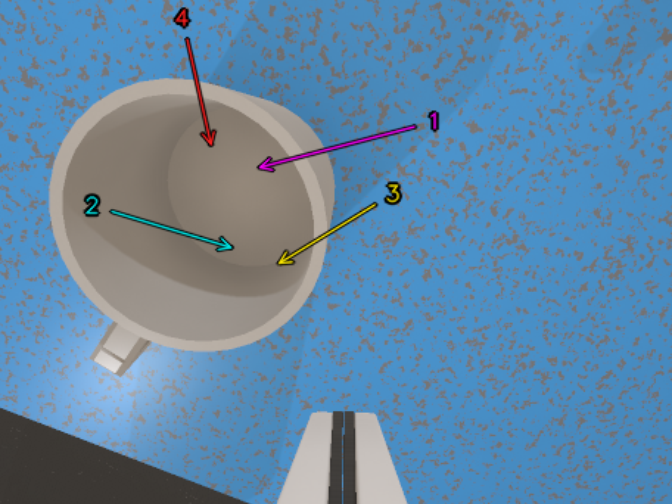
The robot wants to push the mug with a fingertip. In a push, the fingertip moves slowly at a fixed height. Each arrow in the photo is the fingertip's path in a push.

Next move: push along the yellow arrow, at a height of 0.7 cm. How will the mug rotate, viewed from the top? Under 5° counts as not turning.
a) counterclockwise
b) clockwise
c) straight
b
